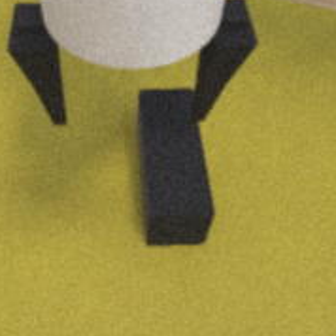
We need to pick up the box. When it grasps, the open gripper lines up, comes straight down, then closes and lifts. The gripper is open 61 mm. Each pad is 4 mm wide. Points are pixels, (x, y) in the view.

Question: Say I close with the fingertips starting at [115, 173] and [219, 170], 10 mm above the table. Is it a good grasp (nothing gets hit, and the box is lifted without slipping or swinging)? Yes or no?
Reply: Yes
